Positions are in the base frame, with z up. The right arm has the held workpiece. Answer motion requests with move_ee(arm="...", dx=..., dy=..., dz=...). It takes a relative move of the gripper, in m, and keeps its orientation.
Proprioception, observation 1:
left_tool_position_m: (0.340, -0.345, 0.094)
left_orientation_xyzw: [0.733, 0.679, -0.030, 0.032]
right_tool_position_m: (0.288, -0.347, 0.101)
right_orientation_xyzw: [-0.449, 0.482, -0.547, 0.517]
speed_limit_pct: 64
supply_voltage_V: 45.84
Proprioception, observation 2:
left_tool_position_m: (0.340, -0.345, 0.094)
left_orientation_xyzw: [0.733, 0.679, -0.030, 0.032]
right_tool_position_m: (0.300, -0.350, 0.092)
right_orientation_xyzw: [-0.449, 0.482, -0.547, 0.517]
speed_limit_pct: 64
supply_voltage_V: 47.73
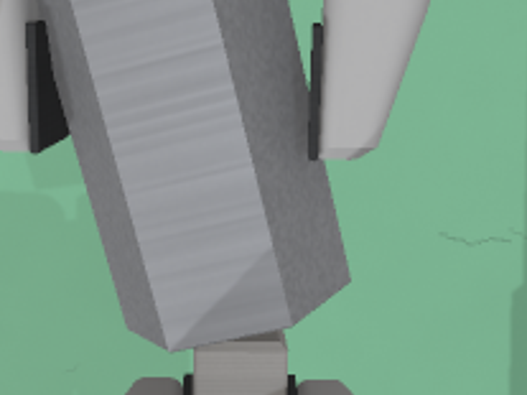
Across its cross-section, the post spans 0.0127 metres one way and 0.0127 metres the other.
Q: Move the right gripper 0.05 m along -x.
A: move_ee(arm="right", dx=-0.050, dy=0.000, dz=0.000)
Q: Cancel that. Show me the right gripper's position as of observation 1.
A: (0.288, -0.347, 0.101)
